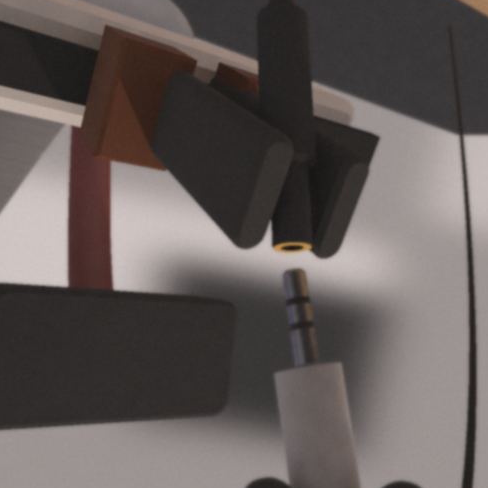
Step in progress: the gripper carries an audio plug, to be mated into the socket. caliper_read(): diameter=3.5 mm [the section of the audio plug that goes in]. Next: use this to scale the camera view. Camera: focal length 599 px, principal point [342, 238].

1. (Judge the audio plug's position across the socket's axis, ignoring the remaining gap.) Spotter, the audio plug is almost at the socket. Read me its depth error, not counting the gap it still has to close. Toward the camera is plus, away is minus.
+17.2 mm
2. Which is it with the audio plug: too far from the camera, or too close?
Too close to the camera, 17.2 mm.
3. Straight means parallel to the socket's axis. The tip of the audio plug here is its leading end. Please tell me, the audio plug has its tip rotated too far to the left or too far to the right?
Too far to the left.
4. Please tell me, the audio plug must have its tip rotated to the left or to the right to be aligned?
To the right.
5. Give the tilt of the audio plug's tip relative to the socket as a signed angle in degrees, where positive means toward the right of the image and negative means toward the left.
-5.8°
